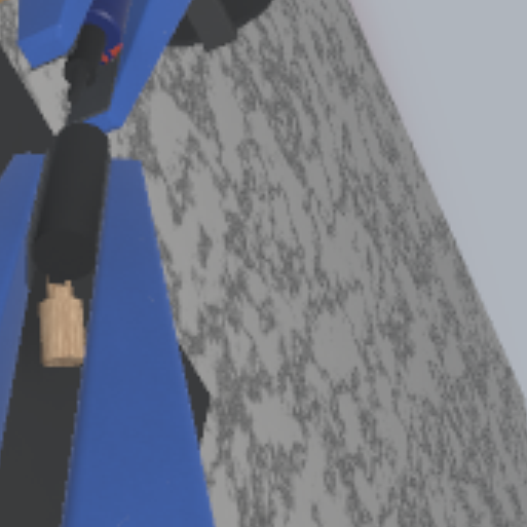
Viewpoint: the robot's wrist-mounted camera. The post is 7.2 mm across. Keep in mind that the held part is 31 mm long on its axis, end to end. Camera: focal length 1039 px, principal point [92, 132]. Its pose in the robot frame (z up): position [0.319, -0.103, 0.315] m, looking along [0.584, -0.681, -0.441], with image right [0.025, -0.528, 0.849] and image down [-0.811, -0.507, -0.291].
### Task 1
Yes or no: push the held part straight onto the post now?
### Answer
No. Tilt the held part's back end 2° left, pivoting on its leading end. Move the held part 4 mm left and 3 mm towards the camera. Then push it straight on.
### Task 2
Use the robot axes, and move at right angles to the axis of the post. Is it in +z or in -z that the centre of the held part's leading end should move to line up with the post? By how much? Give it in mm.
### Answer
-z, 1 mm
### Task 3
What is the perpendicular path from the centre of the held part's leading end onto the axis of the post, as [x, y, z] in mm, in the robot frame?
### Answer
[1.6, 4.4, -0.8]
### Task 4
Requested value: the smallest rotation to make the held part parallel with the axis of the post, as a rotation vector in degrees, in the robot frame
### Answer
[-1, -2, -1]
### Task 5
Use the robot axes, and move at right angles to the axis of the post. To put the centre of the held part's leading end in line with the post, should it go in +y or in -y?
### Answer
+y
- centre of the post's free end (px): [72, 99]
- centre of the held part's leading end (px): [82, 145]
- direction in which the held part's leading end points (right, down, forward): [0.08, -0.53, 0.85]
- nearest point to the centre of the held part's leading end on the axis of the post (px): [65, 126]
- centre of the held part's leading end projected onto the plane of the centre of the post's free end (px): [89, 117]
